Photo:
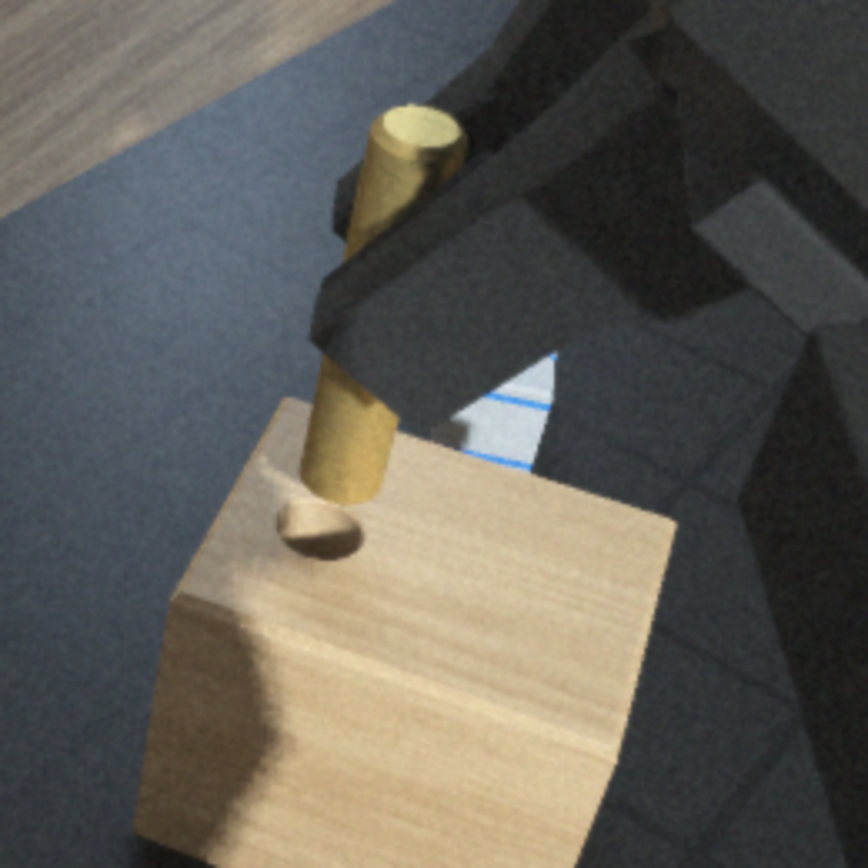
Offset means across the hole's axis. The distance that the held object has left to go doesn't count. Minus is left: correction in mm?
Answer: -1.0 mm

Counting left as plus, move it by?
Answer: 1.0 mm

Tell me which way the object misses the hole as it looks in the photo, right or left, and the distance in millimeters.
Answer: Right, 1.0 millimeters

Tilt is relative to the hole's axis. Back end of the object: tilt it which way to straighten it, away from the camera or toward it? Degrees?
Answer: Away from the camera, 2°

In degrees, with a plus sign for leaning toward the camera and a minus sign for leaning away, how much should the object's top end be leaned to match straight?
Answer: -2°

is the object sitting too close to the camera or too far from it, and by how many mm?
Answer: too far from the camera, 3.2 mm

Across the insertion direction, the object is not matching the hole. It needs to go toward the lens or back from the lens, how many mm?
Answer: Toward the lens, 3.2 mm.

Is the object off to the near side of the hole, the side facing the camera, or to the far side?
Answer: far
